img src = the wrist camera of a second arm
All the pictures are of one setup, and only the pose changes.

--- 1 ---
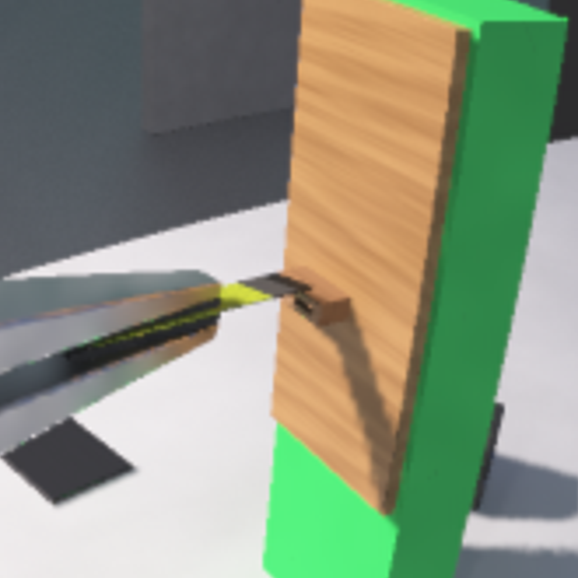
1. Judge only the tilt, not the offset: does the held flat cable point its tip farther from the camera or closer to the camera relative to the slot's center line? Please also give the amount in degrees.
farther, 7°
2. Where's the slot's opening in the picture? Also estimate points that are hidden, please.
[294, 299]
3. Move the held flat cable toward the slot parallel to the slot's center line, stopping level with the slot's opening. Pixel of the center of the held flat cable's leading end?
[298, 279]
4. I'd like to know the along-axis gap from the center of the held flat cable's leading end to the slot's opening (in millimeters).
1 mm

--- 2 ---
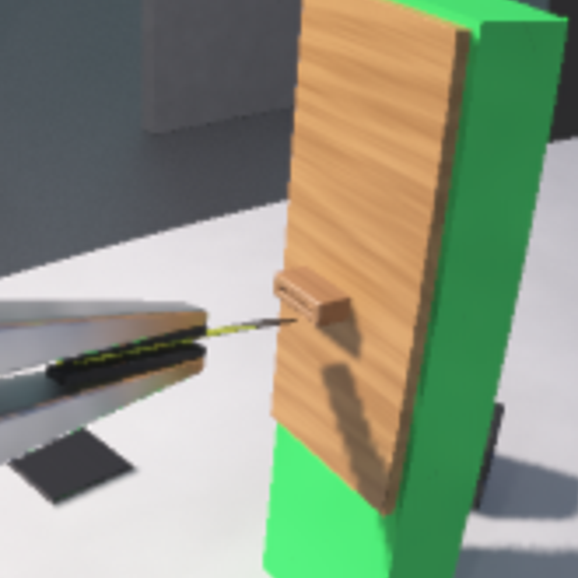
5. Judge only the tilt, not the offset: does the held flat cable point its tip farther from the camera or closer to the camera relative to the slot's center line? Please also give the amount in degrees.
farther, 9°
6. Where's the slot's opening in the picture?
[294, 299]
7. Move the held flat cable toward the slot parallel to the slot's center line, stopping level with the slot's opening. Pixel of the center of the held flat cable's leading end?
[288, 318]
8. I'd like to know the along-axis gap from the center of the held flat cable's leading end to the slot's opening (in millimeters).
2 mm

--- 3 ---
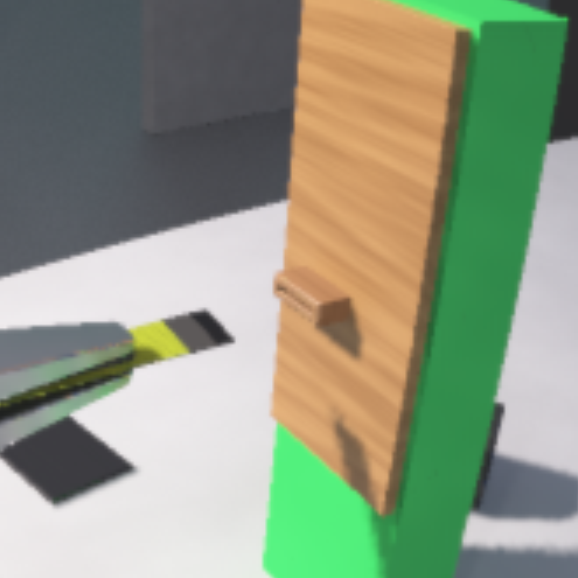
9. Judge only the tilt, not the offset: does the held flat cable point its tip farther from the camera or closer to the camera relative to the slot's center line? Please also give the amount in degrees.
0°
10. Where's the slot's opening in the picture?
[294, 299]
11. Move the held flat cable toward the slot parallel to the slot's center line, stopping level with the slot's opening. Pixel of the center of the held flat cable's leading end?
[285, 309]
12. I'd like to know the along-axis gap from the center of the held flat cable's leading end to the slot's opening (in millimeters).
15 mm

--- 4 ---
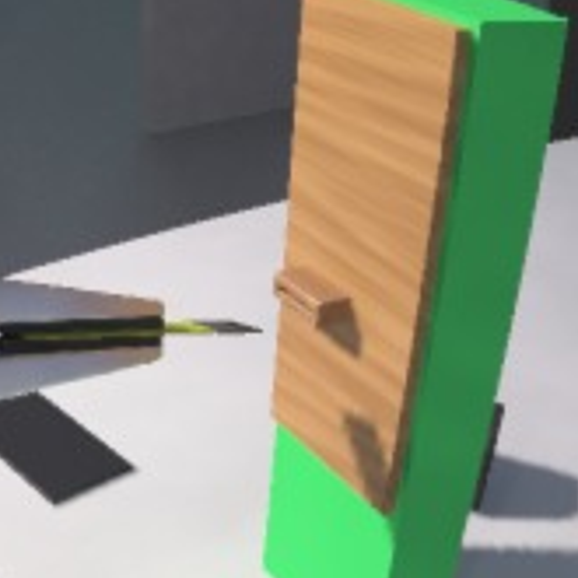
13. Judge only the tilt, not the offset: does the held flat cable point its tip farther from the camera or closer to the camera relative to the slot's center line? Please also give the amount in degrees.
farther, 7°
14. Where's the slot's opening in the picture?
[294, 299]
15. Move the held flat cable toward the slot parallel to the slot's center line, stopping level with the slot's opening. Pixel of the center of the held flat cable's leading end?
[298, 313]
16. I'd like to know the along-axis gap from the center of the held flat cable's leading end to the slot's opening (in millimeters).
12 mm

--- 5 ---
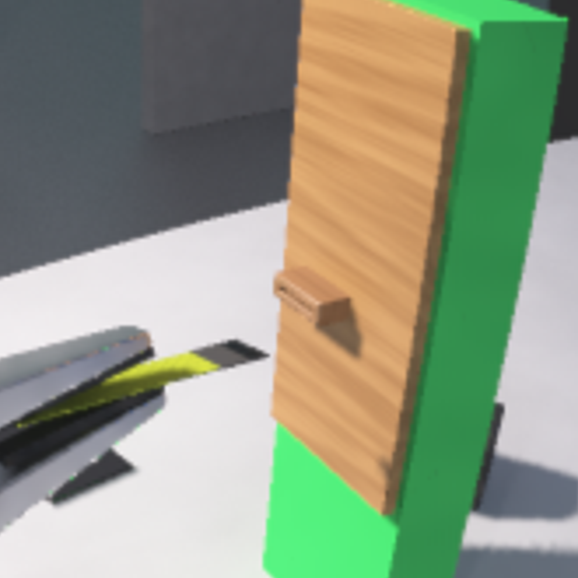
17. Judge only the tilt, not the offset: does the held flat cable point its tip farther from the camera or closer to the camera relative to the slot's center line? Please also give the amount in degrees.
farther, 1°
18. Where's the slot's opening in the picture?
[294, 299]
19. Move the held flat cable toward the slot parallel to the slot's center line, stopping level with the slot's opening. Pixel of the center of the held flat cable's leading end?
[329, 328]
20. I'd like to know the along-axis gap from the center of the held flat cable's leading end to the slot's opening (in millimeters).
17 mm

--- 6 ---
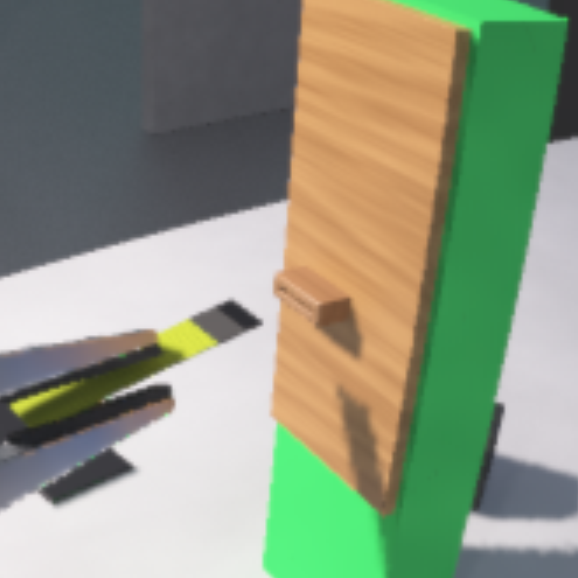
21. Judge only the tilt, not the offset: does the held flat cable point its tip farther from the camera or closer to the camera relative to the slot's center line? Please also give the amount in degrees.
closer, 6°
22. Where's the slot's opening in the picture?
[294, 299]
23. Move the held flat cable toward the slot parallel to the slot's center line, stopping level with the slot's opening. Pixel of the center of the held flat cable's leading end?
[294, 299]
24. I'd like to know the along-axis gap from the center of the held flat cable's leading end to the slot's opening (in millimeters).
11 mm

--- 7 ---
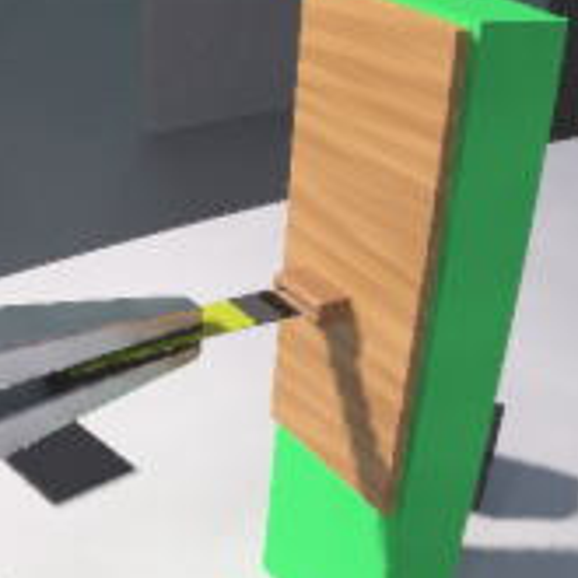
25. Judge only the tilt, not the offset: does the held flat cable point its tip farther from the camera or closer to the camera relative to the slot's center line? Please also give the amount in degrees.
0°
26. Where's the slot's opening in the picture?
[294, 299]
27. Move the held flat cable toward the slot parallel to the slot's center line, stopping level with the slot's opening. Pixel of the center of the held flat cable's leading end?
[294, 299]
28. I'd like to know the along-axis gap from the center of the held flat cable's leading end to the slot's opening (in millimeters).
2 mm

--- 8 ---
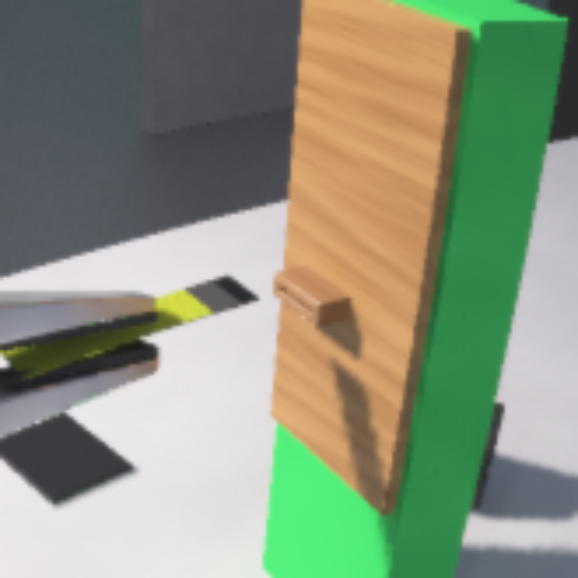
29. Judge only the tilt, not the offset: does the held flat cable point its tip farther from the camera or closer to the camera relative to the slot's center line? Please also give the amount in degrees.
closer, 2°
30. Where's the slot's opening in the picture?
[294, 299]
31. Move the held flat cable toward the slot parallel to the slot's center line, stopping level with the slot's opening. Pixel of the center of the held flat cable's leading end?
[289, 276]
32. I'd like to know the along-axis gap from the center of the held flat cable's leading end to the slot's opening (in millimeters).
11 mm
